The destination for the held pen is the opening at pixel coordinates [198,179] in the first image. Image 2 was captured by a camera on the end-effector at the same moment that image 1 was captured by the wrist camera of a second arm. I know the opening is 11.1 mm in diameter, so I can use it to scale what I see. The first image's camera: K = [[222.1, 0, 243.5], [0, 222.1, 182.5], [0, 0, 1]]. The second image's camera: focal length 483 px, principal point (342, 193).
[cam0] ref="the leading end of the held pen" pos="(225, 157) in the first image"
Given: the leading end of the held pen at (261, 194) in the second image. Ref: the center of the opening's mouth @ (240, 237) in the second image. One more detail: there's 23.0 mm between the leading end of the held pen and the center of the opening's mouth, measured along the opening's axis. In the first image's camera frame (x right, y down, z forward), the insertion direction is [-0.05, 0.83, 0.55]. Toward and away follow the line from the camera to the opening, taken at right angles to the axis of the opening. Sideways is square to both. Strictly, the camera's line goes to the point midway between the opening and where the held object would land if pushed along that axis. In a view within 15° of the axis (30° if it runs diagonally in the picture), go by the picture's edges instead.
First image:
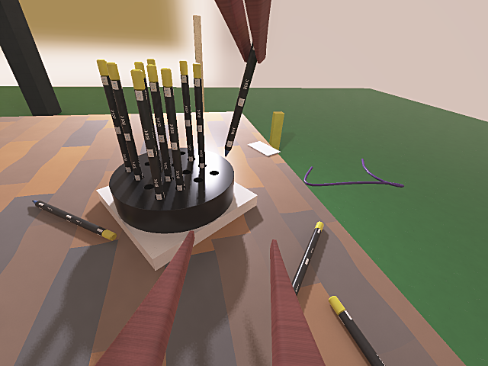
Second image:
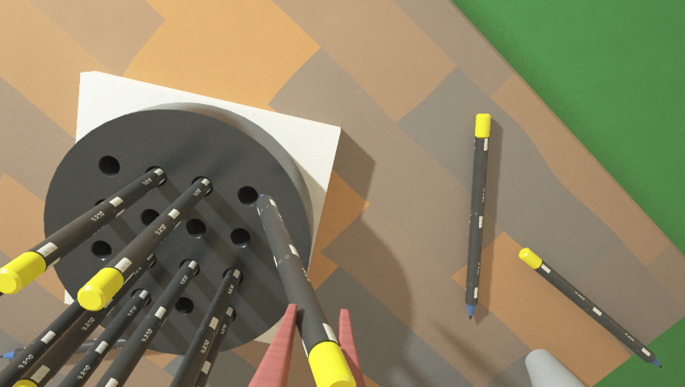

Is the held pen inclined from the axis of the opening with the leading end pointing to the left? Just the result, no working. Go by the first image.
Yes

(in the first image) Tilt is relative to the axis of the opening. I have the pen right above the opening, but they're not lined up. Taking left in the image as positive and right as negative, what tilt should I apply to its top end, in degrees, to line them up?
11°

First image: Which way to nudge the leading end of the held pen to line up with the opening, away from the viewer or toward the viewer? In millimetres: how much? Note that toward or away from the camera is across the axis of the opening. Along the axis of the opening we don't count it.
Toward, 15 mm

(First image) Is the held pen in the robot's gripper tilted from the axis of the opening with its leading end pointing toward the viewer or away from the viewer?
Away
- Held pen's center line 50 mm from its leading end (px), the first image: (235, 121)
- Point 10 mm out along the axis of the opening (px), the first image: (197, 172)
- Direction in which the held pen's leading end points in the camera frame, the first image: [-0.27, 0.70, 0.66]
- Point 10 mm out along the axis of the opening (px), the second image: (236, 244)
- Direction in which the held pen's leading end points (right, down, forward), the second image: [-0.27, -0.31, 0.91]
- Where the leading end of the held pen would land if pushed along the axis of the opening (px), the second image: (268, 182)
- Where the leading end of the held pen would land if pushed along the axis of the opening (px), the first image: (225, 173)
